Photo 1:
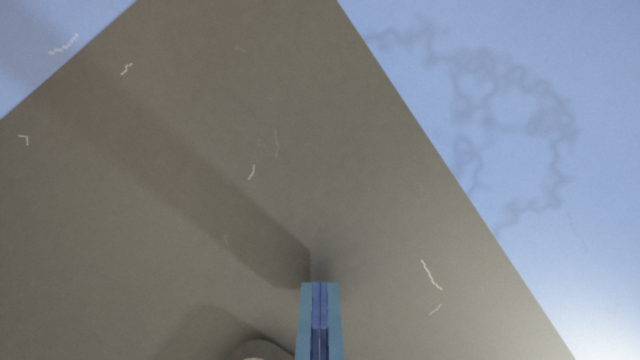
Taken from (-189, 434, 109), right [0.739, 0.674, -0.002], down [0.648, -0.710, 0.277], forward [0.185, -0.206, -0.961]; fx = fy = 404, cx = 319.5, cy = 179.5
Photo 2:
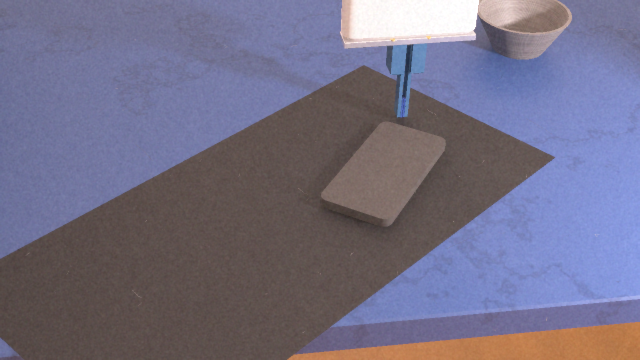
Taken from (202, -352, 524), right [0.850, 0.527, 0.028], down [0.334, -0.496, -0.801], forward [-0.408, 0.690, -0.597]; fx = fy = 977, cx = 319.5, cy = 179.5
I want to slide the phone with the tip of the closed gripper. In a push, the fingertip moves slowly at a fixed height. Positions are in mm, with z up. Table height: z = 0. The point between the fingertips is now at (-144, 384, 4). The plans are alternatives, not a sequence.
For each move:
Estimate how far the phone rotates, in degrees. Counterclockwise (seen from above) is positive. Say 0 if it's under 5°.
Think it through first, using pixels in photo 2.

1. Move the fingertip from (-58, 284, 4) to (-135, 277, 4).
Center of mass: (385, 170)
Path: (434, 195) to (353, 170)
Looking along the push, its line passes 14 mm left of the center of mass.
Pushing on the left turns it clockwise.
Answer: -38

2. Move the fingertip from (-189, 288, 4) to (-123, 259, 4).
Center of mass: (385, 170)
Path: (310, 145) to (355, 184)
Looking along the push, its line passes 35 mm right of the center of mass.
Pushing on the right turns it counterclockwise.
Answer: 20
